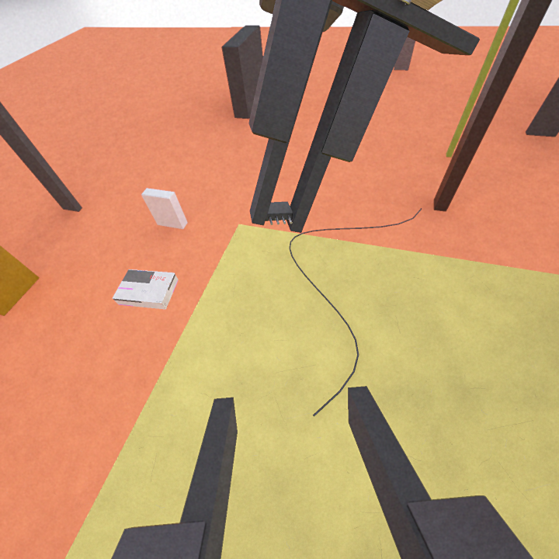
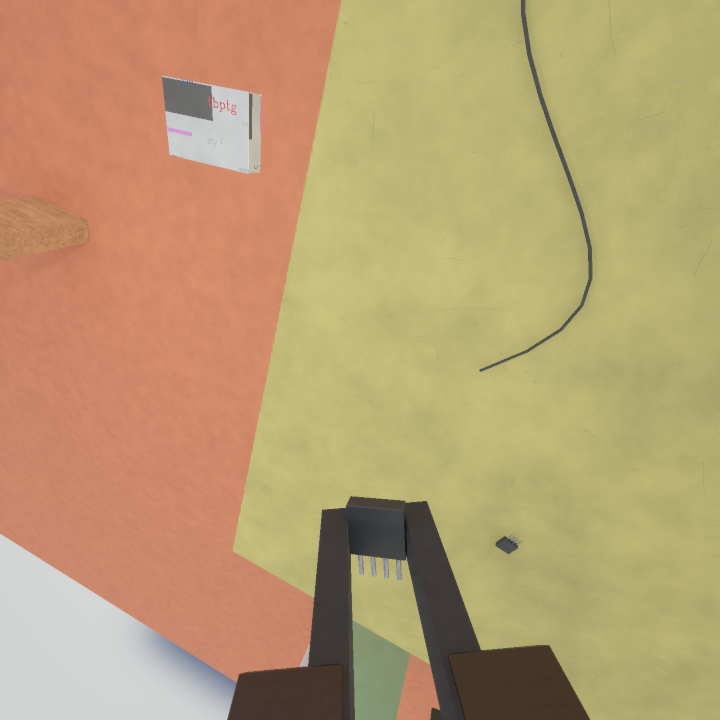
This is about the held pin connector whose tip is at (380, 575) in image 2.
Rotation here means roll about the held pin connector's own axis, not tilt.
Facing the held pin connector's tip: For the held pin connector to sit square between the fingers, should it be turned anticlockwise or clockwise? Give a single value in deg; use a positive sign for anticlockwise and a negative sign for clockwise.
-16
